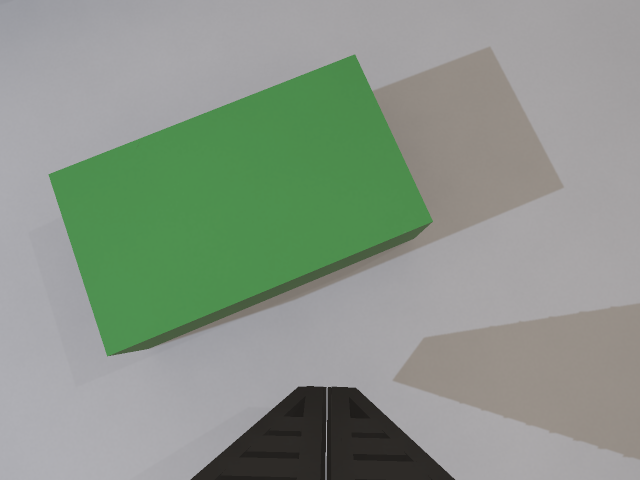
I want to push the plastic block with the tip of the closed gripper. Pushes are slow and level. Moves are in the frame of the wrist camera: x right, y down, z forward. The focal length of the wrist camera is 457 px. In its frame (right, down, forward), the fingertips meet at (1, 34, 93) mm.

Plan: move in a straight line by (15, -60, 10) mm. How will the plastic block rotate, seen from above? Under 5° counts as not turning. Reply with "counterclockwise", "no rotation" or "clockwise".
counterclockwise

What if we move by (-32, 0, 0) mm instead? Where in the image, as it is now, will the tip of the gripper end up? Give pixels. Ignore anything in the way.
(168, 404)

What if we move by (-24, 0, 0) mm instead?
(208, 404)

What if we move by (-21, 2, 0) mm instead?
(224, 416)
